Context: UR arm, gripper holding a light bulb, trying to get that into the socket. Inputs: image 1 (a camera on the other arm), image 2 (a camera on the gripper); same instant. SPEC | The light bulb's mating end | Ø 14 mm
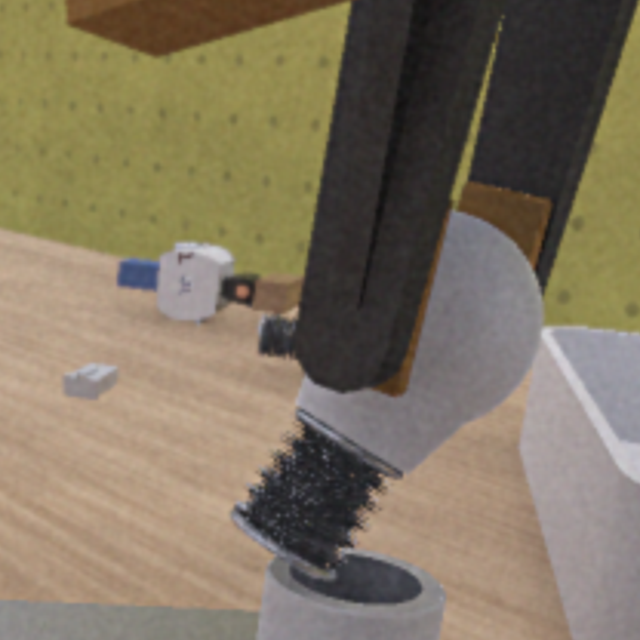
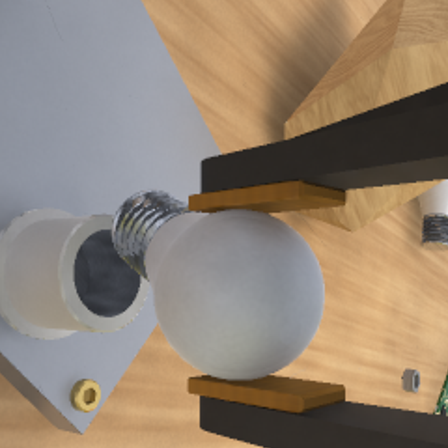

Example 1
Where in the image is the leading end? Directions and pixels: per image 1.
[279, 549]
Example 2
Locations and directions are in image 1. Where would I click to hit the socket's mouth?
[355, 577]
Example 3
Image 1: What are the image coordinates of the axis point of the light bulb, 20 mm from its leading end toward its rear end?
[382, 391]
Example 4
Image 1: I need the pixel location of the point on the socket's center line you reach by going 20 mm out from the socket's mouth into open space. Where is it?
[380, 402]
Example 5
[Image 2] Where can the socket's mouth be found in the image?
[109, 273]
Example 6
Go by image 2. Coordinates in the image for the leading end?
[147, 227]
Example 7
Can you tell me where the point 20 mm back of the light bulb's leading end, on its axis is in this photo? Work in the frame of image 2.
[206, 270]
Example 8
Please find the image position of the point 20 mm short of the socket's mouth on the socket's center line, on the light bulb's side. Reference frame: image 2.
[200, 272]
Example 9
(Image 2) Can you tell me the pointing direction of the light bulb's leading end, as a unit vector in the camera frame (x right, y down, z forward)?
[-0.55, -0.38, 0.74]
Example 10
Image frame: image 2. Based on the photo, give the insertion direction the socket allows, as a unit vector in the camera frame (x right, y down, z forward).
[-0.81, 0.00, 0.59]
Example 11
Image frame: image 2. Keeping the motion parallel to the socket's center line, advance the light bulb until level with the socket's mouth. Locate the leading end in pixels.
[132, 228]
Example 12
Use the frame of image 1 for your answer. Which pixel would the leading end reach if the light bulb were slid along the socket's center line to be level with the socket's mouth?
[275, 580]
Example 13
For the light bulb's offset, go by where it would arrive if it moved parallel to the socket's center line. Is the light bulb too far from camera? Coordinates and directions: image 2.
Yes
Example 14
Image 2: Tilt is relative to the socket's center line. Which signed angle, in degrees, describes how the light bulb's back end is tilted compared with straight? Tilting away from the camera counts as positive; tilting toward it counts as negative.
-19°
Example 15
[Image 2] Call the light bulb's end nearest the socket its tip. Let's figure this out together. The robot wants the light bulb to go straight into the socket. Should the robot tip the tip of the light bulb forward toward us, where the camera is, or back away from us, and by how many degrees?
Forward toward us, 19 degrees.
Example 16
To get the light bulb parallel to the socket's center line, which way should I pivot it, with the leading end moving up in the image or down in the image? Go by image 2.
down
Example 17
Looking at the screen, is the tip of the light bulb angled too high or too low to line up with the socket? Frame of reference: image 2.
Too high
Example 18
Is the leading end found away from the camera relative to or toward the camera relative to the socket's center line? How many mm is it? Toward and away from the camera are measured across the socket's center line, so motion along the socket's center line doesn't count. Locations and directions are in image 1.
4.4 mm toward
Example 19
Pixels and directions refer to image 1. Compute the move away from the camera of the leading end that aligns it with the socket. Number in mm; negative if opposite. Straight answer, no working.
4.4
